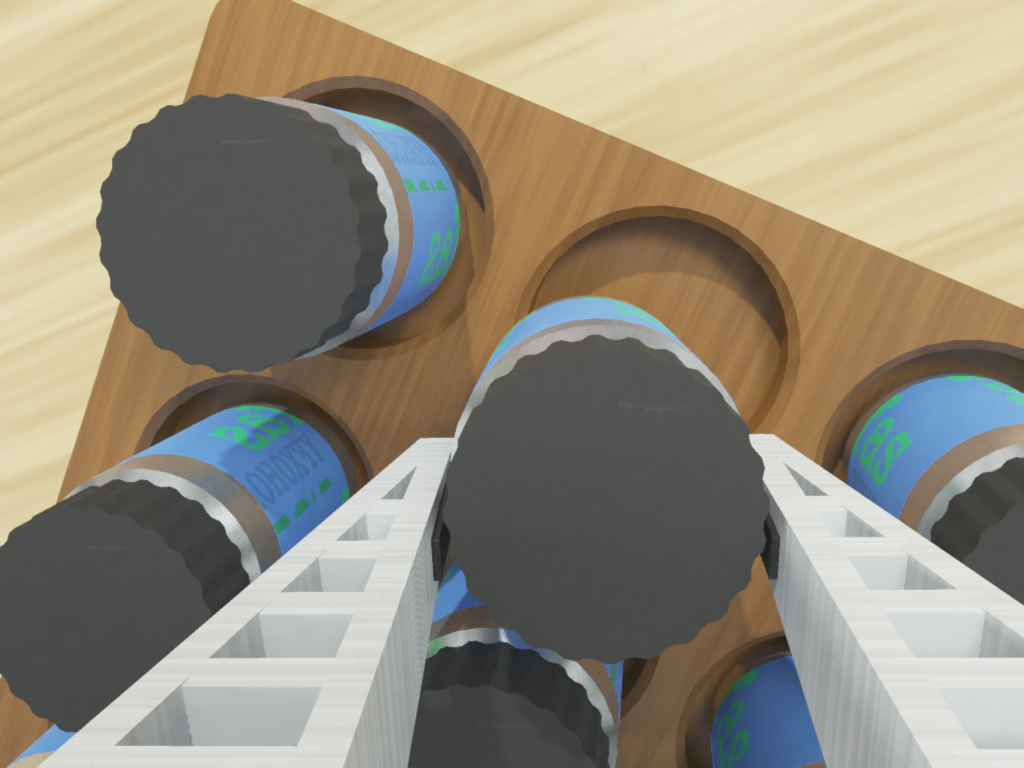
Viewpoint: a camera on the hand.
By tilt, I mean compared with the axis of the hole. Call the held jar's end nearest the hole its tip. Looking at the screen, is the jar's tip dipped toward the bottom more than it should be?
Yes
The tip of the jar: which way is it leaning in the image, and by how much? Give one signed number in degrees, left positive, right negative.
5°
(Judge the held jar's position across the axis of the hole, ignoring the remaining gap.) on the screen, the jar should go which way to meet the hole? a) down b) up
b
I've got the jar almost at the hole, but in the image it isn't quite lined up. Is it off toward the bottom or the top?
bottom
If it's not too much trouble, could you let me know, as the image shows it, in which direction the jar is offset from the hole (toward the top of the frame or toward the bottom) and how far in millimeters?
Toward the bottom of the frame, 7.2 mm
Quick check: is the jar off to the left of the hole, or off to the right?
It's off to the left.
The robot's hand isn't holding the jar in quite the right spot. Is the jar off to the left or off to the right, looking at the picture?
It's off to the left.
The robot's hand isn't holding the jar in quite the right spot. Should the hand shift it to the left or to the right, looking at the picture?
It should shift it to the right.
